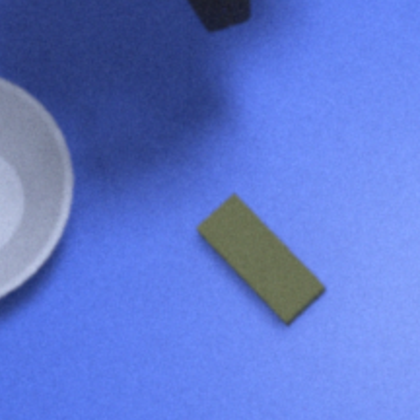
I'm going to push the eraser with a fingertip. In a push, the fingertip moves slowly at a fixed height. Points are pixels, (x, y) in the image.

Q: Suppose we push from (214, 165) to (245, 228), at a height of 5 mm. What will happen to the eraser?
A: It slides along with almost no turn.
